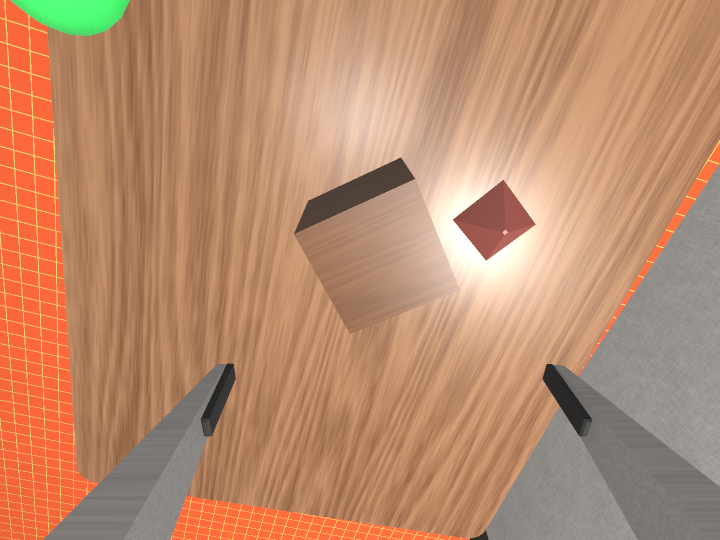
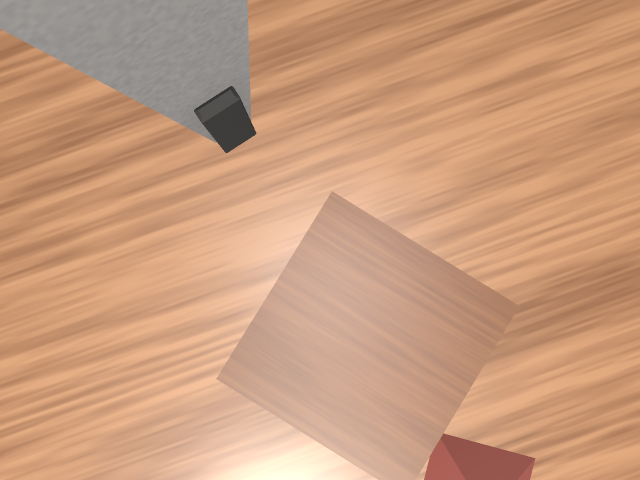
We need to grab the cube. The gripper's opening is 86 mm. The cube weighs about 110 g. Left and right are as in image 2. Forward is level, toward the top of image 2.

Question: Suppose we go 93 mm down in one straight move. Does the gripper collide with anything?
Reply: No.
